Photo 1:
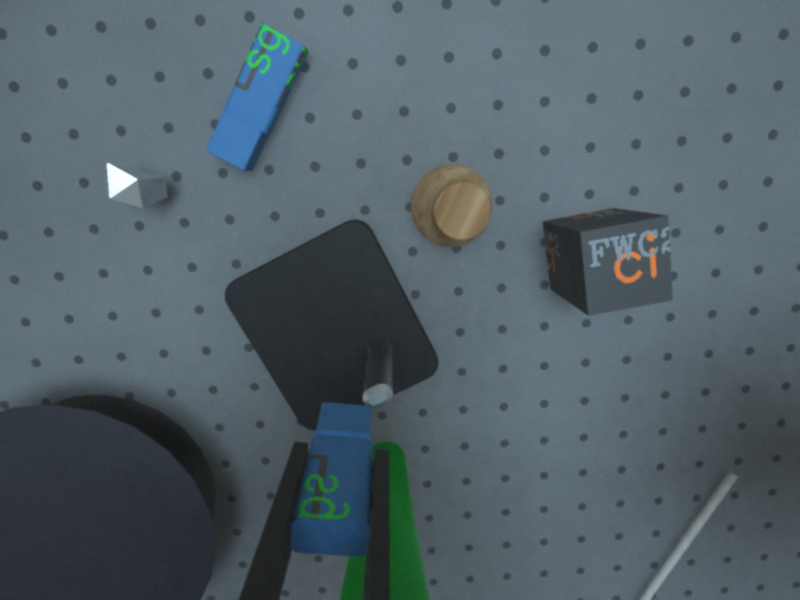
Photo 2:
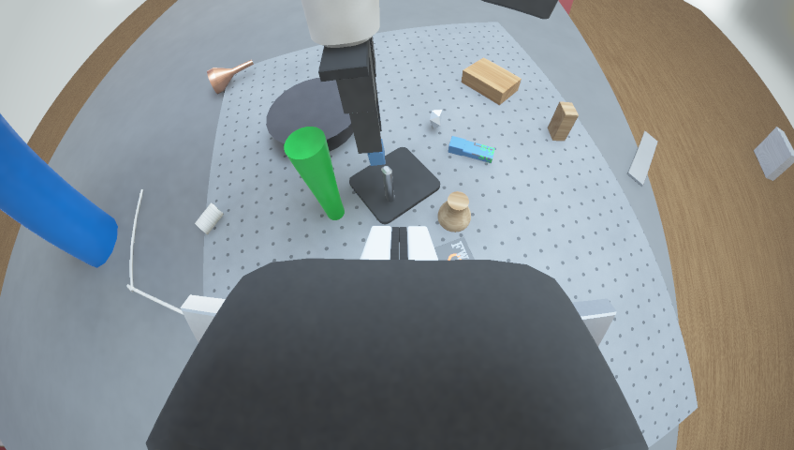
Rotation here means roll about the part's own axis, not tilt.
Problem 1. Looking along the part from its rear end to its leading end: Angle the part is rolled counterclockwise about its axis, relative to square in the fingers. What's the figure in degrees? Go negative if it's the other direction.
0

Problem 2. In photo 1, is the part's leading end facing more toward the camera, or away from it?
Away
